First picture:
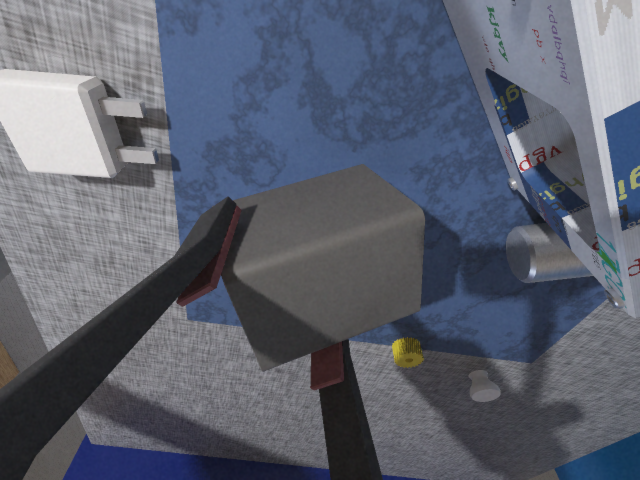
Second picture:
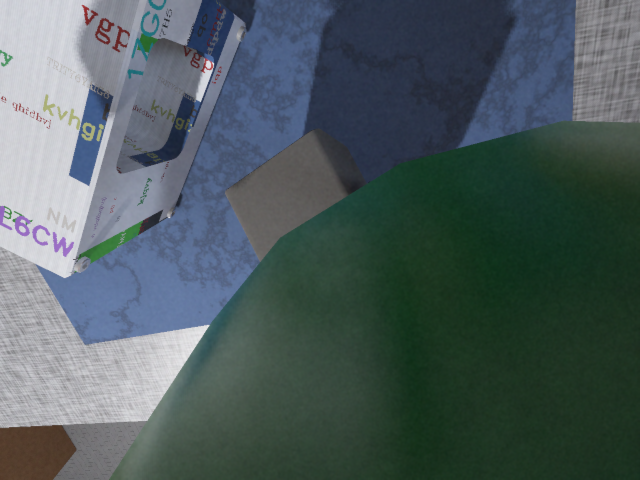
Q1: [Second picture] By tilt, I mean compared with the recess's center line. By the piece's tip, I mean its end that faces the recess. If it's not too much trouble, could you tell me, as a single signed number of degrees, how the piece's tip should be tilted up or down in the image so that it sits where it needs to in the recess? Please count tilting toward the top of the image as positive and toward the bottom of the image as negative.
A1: -31°

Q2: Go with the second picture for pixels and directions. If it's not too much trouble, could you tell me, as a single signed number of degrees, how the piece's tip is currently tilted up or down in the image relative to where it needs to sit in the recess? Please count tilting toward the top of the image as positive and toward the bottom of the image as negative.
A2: +31°

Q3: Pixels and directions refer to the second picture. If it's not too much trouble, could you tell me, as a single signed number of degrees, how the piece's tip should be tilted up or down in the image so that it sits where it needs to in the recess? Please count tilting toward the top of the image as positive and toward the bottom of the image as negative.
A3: -31°

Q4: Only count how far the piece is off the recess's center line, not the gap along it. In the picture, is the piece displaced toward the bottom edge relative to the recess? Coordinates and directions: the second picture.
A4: No

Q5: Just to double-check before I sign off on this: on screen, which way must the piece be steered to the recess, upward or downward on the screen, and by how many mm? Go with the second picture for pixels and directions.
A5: Downward, 4.8 mm

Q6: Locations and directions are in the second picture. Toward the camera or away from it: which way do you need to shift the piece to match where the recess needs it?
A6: Toward

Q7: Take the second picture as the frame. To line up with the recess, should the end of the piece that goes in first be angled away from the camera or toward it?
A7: toward
